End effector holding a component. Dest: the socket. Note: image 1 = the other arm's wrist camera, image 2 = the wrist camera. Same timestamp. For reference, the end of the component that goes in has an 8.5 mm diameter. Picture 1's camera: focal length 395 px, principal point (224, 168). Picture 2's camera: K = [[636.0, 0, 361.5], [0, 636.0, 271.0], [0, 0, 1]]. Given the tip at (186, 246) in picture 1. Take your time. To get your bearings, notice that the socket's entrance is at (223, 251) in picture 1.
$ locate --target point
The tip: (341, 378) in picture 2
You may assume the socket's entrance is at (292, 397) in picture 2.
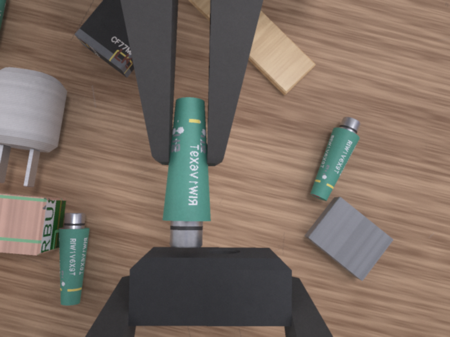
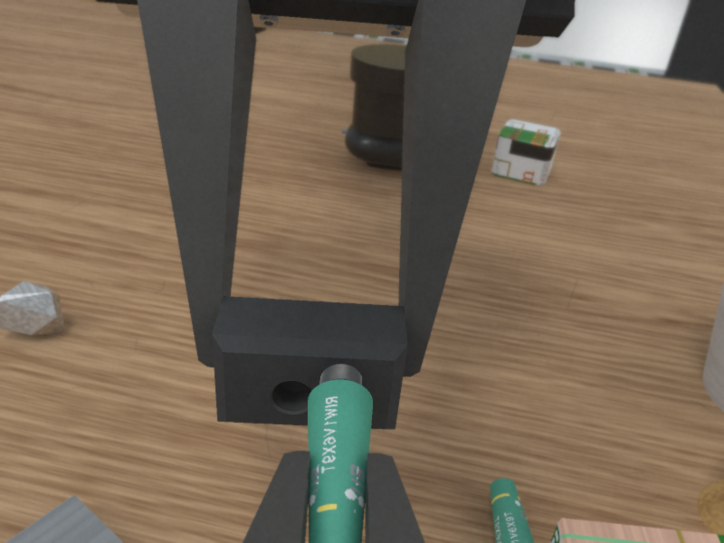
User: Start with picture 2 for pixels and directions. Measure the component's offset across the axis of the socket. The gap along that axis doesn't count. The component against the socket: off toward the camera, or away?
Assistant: toward the camera
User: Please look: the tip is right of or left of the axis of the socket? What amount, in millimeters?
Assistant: right, 9.8 mm
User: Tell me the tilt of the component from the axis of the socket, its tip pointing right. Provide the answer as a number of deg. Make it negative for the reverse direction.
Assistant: 0
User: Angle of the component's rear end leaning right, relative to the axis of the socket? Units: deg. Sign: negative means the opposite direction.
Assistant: 0
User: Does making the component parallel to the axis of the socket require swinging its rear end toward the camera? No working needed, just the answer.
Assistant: yes
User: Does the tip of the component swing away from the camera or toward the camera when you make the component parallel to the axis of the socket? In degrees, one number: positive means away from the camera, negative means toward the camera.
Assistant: 3
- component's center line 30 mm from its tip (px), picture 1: (189, 133)
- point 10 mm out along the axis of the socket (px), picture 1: (223, 215)
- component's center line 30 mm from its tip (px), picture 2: (336, 509)
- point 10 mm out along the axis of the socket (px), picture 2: (288, 433)
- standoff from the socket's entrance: 2.4 mm
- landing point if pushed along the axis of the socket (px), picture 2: (341, 370)
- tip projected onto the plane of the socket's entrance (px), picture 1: (185, 255)
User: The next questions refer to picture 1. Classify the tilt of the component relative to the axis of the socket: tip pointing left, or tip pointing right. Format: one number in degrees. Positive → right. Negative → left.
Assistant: -1
